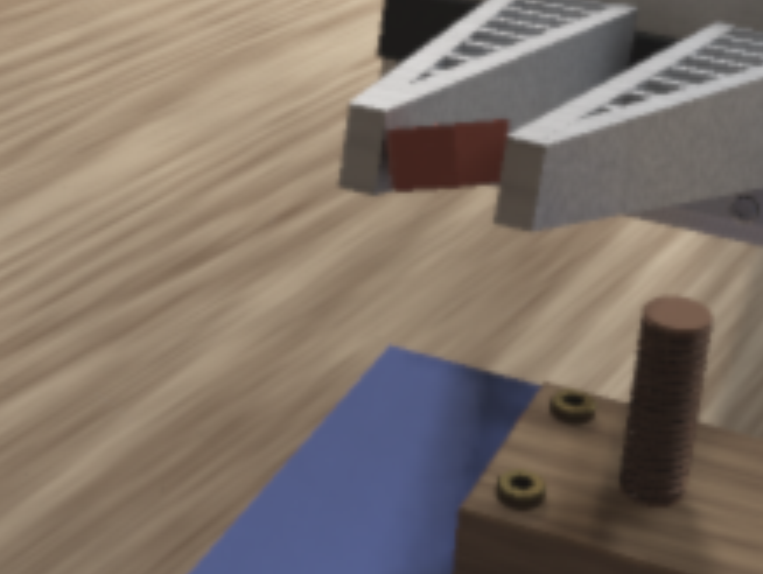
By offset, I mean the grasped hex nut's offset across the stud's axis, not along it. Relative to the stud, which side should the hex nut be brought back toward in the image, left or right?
Right
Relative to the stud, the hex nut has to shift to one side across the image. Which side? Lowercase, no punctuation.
right
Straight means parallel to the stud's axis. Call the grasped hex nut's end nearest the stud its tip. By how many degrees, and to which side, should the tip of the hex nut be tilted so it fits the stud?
10.9° to the left
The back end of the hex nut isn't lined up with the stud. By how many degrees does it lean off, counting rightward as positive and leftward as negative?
-10.9°
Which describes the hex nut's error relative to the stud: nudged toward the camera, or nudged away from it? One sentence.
It's nudged away from the camera.
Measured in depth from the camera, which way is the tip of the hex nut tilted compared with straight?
Toward the camera
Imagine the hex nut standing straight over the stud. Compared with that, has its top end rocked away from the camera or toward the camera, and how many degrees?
Away from the camera, 22.3 degrees.
